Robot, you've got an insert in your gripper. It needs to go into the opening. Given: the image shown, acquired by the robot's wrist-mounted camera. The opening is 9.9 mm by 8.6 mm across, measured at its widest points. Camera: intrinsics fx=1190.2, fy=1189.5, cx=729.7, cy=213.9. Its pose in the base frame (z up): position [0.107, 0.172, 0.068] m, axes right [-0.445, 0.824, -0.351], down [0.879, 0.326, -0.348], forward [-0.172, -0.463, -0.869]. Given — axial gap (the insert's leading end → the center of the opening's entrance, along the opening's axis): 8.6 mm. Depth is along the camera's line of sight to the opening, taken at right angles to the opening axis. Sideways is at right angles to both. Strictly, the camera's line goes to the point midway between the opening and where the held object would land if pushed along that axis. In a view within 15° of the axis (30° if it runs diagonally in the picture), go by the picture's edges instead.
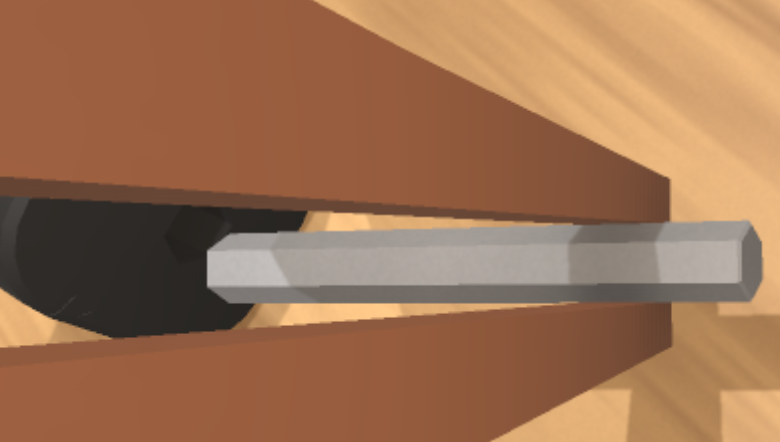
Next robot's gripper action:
Swing the insert's rear end 23° down in the image, pivoting on its leading end. Turn it 18° clockwise, as seen from its rear end. Shift the insert 2 mm up in the image. Then slide it straight in.
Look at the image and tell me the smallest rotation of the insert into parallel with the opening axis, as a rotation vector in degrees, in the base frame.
[2, 0, -23]
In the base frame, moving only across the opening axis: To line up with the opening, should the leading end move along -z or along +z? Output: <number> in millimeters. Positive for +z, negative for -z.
-1
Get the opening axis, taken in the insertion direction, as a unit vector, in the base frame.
[0.00, -1.00, 0.00]
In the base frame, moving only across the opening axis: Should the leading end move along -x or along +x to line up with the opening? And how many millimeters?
2 mm -x
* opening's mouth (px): (198, 230)
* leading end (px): (227, 268)
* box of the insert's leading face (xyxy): [204, 235, 249, 301]
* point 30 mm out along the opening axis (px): (354, 314)
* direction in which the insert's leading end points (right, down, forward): [-0.94, 0.03, 0.34]
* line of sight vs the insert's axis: 47°
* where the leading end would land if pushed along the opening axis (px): (186, 245)
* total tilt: 23°
